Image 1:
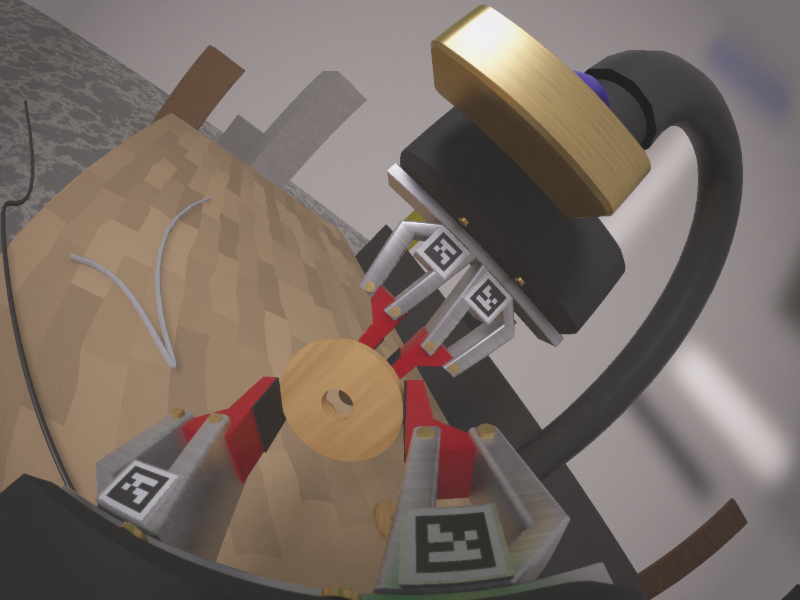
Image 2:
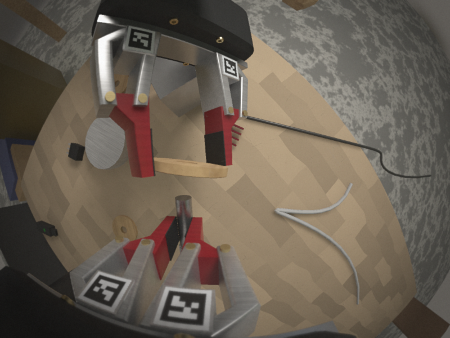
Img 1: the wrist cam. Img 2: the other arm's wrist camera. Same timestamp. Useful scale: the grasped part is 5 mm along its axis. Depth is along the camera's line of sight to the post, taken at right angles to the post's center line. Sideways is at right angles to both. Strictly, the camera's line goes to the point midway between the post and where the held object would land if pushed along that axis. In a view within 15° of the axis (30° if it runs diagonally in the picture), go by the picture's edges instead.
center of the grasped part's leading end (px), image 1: (341, 400)
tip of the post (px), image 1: (350, 394)
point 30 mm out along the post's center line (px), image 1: (337, 426)
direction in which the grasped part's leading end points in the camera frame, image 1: [0.18, -0.07, 0.98]
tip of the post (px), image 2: (183, 197)
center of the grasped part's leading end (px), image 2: (186, 170)
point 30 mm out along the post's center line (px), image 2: (180, 148)
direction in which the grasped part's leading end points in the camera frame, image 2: [-0.13, 0.99, 0.07]
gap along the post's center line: 17 mm
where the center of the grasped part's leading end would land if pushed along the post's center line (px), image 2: (187, 199)
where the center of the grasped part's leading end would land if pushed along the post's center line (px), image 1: (349, 384)

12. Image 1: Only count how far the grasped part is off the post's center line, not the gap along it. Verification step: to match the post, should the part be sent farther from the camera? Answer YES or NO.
YES

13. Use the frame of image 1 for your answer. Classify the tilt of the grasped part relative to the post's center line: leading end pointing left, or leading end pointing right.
right

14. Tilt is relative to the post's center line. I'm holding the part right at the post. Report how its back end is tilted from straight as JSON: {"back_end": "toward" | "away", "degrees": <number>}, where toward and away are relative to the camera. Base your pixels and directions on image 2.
{"back_end": "away", "degrees": 5}

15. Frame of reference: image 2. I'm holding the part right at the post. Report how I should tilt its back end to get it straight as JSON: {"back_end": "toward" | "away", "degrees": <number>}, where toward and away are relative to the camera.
{"back_end": "toward", "degrees": 5}
